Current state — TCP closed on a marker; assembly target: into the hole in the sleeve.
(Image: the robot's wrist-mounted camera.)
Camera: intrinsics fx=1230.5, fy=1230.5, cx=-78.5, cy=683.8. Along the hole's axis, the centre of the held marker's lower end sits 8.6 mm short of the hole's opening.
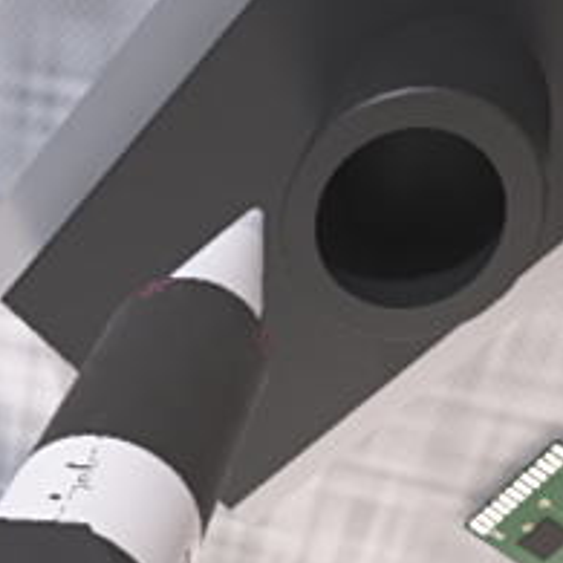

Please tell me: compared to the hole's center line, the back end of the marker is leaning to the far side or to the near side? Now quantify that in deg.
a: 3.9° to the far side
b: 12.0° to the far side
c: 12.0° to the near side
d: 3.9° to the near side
a
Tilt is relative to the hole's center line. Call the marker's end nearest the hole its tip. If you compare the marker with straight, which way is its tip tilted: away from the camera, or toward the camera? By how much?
Toward the camera, 3.9 degrees
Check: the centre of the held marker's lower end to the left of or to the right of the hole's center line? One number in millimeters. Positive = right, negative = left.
-17.2
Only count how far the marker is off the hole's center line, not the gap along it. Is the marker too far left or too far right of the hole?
left
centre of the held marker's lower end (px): (256, 215)
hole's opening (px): (407, 222)
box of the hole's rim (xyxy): [314, 127, 507, 308]
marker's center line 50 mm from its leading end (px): (148, 431)
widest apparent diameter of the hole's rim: 198 px
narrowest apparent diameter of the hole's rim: 175 px
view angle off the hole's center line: 19.1°
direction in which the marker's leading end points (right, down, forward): [0.38, -0.66, 0.65]
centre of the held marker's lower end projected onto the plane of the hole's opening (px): (268, 192)
